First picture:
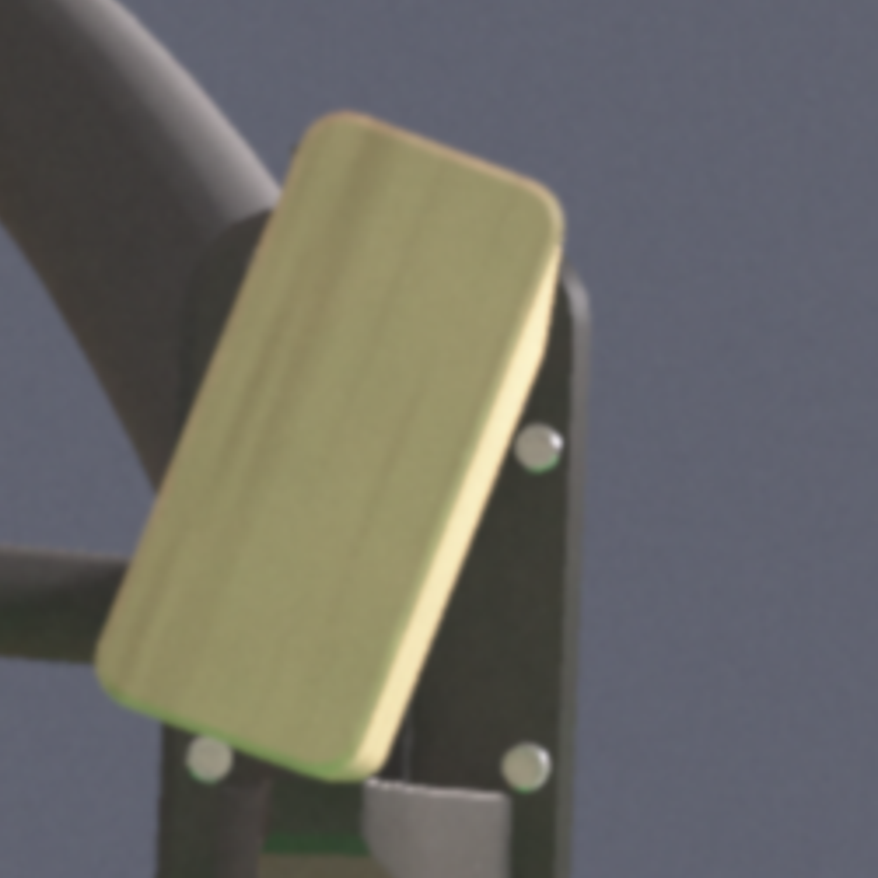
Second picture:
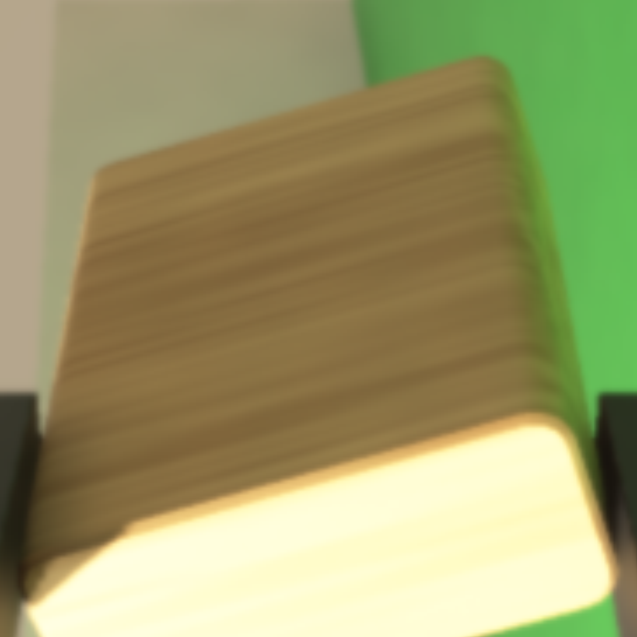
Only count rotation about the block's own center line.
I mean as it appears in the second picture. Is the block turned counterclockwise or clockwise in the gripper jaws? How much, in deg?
19° counterclockwise
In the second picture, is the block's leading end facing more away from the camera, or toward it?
Away
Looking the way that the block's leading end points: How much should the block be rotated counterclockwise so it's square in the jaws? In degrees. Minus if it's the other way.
-19
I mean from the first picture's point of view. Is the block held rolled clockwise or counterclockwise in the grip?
Clockwise
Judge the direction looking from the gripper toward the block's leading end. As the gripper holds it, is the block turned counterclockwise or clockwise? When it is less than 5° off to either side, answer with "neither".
Counterclockwise
